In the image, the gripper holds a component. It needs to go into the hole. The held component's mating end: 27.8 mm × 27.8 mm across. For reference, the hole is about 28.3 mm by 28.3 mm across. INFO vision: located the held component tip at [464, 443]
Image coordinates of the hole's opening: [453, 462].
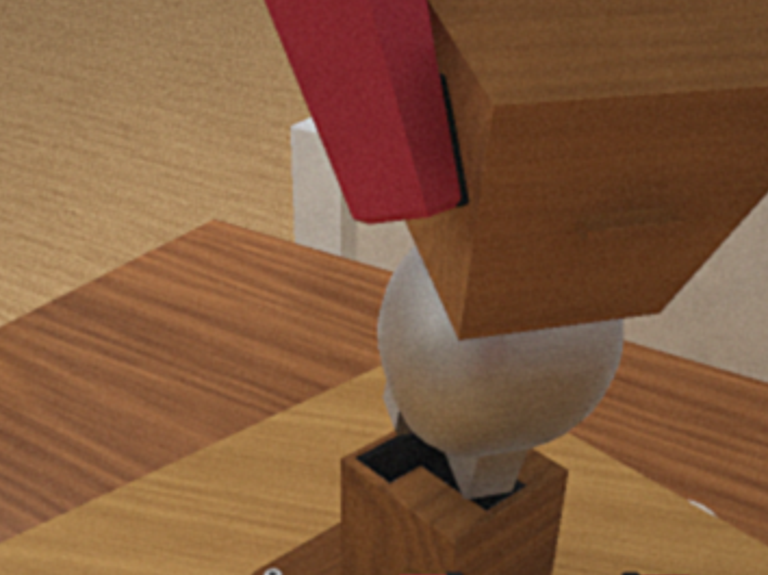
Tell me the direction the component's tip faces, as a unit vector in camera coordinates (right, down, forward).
[-0.09, 0.66, 0.75]
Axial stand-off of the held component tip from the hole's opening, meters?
0.0067 m
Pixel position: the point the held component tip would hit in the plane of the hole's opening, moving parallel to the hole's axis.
[462, 468]
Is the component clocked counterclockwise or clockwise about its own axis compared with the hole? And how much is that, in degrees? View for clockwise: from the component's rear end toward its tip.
24.9 degrees clockwise
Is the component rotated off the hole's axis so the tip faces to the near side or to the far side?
far side
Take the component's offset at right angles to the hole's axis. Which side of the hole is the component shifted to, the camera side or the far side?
The camera side, 1.6 mm.
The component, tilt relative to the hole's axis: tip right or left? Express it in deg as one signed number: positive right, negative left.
-7.6
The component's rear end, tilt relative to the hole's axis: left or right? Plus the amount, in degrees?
7.6 degrees right
